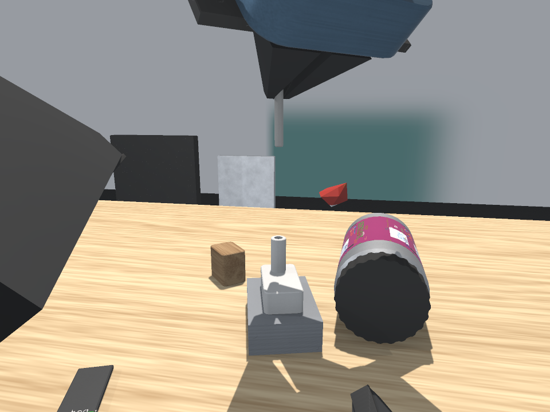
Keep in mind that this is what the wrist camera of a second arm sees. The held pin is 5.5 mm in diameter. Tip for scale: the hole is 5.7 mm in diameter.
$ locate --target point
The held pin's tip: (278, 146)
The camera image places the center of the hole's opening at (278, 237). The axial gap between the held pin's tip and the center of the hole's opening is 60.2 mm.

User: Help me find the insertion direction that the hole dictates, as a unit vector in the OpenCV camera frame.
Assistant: [0.00, 0.97, 0.24]
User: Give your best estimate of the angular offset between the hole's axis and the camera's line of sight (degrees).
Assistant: 71.3°
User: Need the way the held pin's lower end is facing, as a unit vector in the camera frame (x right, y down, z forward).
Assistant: [0.00, 0.97, 0.24]
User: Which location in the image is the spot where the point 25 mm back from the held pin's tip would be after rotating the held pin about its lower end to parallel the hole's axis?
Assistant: (279, 105)
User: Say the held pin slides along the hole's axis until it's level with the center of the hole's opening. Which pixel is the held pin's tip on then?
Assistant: (278, 237)
